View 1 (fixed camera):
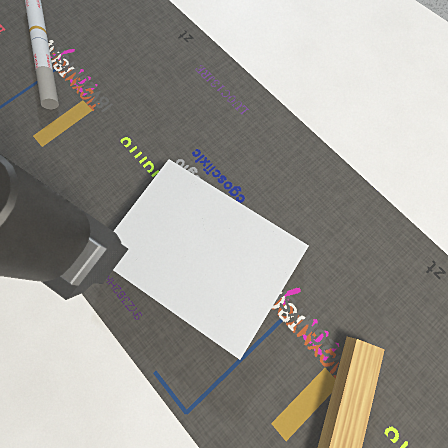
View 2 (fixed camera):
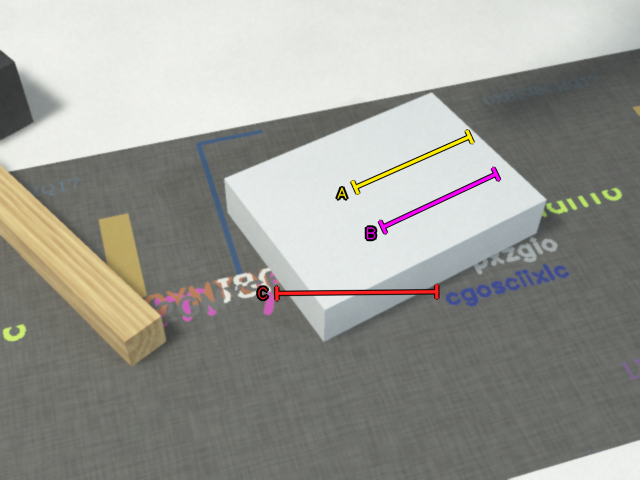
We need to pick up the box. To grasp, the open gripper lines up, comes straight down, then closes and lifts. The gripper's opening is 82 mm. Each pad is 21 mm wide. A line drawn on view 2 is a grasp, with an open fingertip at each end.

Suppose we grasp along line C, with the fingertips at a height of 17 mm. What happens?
It slips out as the fingers close.
